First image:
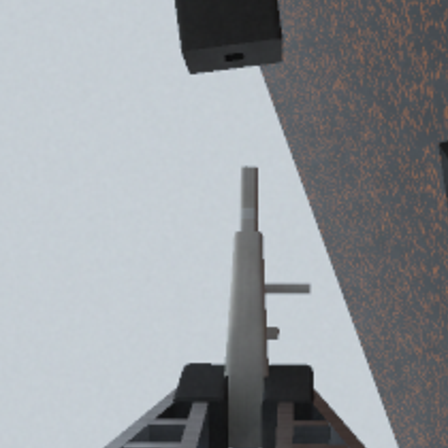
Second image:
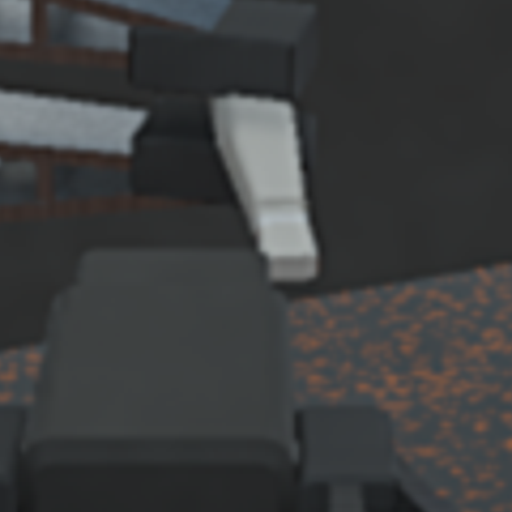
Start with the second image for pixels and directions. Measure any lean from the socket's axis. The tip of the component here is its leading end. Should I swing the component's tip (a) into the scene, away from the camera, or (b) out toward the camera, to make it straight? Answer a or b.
b

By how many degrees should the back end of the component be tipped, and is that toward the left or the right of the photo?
6.5°, toward the right.

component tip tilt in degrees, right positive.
6.5

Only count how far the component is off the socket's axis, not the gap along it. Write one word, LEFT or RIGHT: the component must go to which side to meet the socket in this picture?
LEFT
